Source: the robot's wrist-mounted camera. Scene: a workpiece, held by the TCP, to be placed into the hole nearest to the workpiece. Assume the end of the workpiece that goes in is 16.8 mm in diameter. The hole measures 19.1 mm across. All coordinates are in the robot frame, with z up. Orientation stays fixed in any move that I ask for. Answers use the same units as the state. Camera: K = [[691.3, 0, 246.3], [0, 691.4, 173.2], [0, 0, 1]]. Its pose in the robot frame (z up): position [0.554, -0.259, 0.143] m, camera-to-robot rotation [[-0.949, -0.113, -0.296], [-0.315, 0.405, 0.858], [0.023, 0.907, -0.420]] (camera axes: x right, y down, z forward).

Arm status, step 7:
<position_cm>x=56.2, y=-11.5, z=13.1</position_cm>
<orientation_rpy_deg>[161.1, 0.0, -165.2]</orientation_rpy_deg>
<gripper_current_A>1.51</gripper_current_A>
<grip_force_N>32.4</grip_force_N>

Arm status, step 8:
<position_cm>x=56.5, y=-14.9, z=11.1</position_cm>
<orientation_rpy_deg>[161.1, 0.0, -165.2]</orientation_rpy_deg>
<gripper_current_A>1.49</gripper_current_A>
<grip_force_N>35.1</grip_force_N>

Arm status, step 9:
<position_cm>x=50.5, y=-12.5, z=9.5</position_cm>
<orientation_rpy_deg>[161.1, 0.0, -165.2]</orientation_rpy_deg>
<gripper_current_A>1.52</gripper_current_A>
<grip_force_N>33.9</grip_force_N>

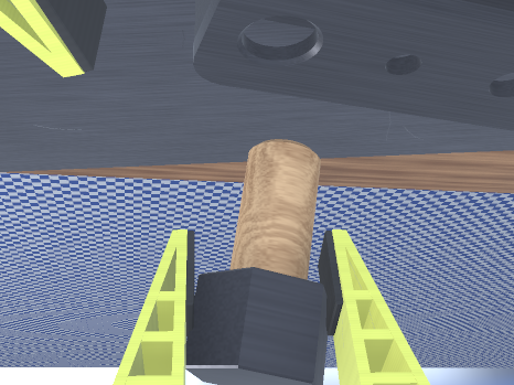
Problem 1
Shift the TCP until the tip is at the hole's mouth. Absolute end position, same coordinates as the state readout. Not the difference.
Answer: x=50.5, y=-12.6, z=6.4

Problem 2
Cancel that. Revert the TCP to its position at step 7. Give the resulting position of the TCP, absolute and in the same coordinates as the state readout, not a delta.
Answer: x=56.2, y=-11.5, z=13.1
